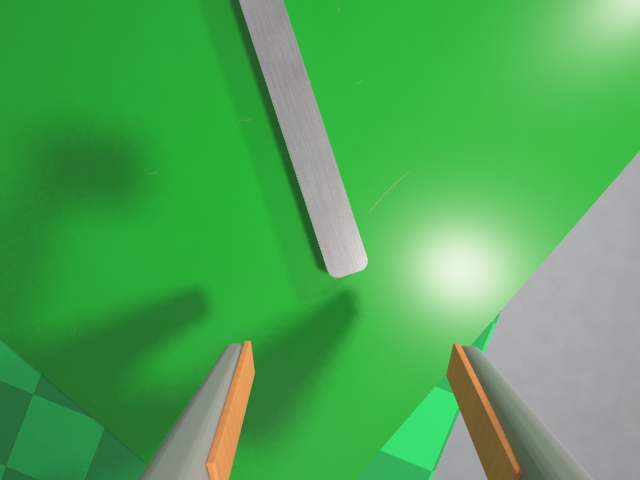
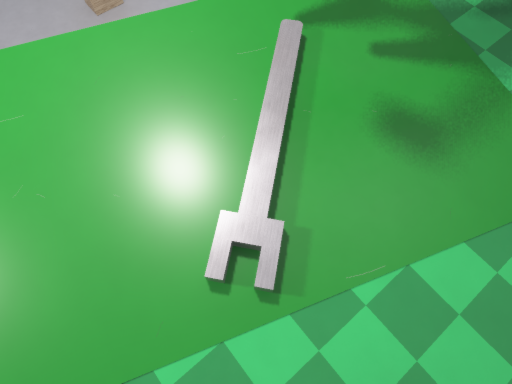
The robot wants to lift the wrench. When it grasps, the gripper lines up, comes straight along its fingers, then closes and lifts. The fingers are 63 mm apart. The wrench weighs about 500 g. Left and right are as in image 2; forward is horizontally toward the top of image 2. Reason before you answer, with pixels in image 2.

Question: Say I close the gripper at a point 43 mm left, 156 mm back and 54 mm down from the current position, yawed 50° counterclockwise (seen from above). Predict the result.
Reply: Open fingertips: [221, 166] and [299, 140]
Their height above the table: 9 mm
Way in: clear.
The fingers overlap it by 6 mm from their tips.
They meet a corner or a slope.
That's too steep for friction to hold.
Answer: It slips out of the fingers as they lift.
